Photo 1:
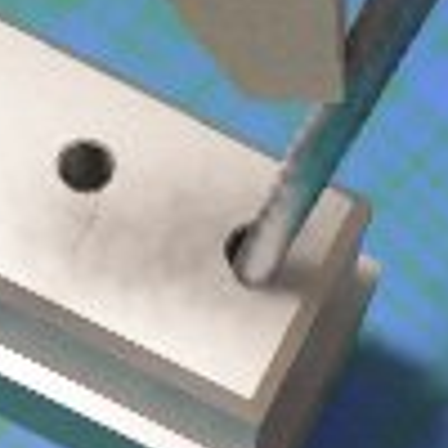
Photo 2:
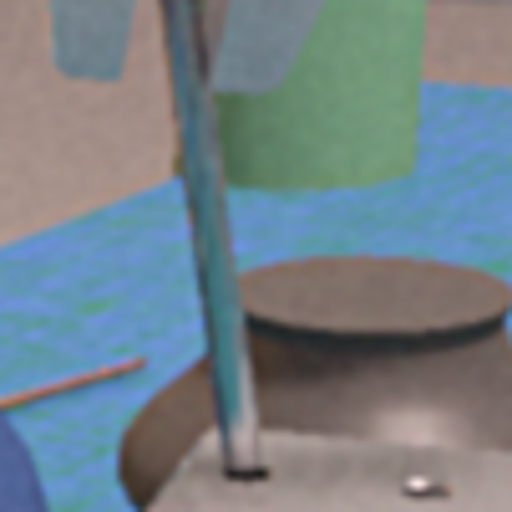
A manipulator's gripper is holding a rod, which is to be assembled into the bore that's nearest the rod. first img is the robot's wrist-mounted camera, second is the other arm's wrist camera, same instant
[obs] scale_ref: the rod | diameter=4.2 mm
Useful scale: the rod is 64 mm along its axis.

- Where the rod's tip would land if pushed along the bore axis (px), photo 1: (252, 270)
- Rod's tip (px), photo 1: (252, 269)
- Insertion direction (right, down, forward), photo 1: [-0.10, 0.15, 0.98]
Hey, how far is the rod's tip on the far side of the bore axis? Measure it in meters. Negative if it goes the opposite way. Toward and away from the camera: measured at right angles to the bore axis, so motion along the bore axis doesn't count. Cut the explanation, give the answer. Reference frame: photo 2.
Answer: 0.0021
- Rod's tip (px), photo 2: (242, 462)
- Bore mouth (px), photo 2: (246, 473)
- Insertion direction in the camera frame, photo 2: [0.04, 0.93, 0.38]
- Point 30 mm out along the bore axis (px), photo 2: (255, 193)
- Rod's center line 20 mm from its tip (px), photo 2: (217, 284)
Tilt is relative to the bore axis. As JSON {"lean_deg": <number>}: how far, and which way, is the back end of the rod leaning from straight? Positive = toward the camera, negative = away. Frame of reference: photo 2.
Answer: {"lean_deg": 4}
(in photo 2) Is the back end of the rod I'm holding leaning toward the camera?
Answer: Yes.
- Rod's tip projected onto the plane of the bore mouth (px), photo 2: (242, 466)
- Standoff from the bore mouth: 0.0005 m
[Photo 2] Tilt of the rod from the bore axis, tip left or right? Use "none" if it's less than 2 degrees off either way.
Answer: Right
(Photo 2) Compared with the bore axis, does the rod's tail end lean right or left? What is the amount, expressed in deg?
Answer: 9 degrees left
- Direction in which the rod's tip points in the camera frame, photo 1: [-0.27, 0.17, 0.95]
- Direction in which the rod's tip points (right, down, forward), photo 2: [0.20, 0.89, 0.40]
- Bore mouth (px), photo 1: (253, 250)
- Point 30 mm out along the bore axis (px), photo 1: (264, 117)
